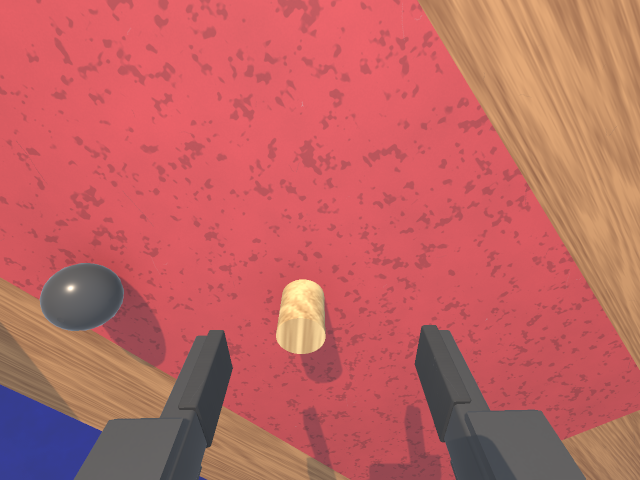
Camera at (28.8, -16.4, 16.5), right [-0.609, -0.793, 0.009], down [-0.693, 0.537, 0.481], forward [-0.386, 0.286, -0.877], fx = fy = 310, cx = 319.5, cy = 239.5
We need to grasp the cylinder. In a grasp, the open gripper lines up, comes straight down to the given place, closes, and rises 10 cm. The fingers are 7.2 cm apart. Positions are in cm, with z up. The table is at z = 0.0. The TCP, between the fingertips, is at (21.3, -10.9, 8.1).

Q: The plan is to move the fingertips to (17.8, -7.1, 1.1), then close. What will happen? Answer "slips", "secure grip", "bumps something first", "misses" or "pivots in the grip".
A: secure grip

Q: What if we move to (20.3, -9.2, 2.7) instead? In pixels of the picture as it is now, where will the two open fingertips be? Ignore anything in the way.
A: (244, 297) and (372, 294)

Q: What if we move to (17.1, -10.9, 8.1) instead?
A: (299, 404) and (465, 400)
